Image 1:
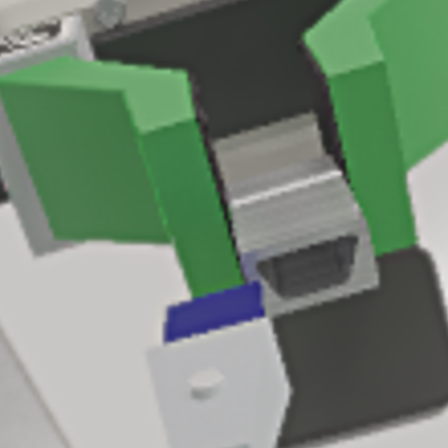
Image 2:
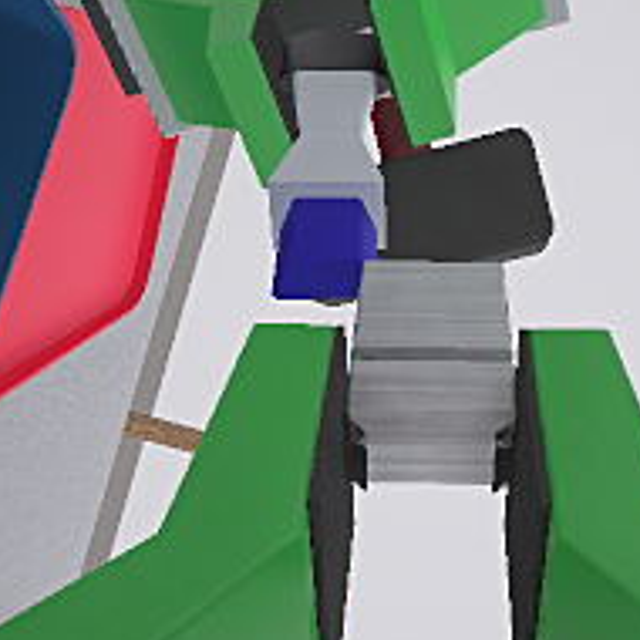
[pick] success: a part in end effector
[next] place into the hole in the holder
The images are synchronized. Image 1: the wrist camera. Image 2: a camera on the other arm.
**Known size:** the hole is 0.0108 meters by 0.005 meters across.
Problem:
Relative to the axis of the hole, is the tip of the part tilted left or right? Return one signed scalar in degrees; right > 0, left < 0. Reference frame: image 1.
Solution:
4

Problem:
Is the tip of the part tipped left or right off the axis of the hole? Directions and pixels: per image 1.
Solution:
Right

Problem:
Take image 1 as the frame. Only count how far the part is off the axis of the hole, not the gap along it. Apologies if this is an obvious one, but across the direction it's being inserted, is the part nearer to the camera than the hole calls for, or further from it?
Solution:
further

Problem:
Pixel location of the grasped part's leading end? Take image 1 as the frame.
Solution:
[218, 312]

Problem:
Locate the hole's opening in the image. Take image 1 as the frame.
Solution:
[310, 269]

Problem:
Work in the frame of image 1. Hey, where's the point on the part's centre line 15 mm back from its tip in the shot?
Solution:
[218, 380]

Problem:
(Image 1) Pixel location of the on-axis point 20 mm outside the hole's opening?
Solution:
[340, 354]

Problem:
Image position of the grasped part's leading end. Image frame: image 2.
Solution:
[324, 279]

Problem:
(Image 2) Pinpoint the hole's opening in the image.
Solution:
[433, 296]

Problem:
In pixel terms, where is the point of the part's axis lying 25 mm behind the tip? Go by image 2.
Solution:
[330, 169]

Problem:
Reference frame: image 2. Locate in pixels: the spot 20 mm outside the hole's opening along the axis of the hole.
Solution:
[434, 203]

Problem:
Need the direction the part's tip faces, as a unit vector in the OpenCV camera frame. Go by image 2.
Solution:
[0.09, 0.58, -0.81]

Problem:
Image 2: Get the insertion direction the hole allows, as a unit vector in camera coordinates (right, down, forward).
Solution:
[0.02, 0.58, -0.82]

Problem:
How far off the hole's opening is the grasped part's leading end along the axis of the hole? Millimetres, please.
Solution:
0.5 mm

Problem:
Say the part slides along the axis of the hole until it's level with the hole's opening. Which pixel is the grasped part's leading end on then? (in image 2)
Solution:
[324, 281]

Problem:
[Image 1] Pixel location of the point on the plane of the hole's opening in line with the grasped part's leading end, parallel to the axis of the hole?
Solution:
[218, 310]
